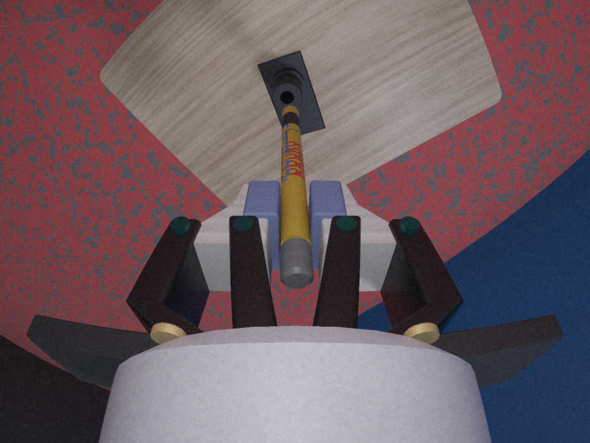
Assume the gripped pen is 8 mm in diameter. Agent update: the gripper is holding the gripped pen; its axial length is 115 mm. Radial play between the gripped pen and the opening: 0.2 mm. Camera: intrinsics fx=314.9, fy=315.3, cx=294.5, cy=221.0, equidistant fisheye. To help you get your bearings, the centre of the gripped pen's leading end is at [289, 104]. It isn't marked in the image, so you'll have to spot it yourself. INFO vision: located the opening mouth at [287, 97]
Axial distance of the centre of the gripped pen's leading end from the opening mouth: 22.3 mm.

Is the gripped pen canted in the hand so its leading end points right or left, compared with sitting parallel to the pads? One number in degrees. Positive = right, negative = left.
-2
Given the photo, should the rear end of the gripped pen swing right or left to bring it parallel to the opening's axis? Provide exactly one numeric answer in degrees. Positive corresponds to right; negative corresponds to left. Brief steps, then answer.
Leading end at [289, 104]
50 mm back along its center line: [291, 147]
If it were straight, that would be at [288, 147]
The difference has a component of 3.6 px right
At about 2.55 px/mm, that's 3.6 / 2.55 = 1.4 mm
Its rear end leans asin(1.4 / 50) = 2° that way, so its leading end points left
Answer: -2
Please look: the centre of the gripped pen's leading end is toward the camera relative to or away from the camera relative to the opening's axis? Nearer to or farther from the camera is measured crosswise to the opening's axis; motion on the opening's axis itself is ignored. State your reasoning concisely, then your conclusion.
Leading end at [289, 104], opening at [287, 97]
Gap along the axis ≈ 22.3 mm
Pushed straight in, it lands at [290, 91]
Its miss has a component of 6.1 px toward the camera
Scale that way ≈ 1.56 px/mm
Offset = 6.1 / 1.56 = 3.9 mm
Answer: toward
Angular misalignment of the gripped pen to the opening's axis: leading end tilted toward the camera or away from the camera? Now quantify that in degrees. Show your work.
Leading end at [289, 104]
50 mm back along its center line: [291, 147]
If it were straight, that would be at [288, 147]
The difference has a component of 0.2 px away from the camera
At about 2.24 px/mm, that's 0.2 / 2.24 = 0.1 mm
Its rear end leans asin(0.1 / 50) = 0° that way
Answer: 0°
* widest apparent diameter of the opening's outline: 14 px
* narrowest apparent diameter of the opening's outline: 13 px
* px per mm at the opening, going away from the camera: 1.5
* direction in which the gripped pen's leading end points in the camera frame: [-0.03, -0.66, 0.75]
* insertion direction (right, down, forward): [0.00, -0.66, 0.75]
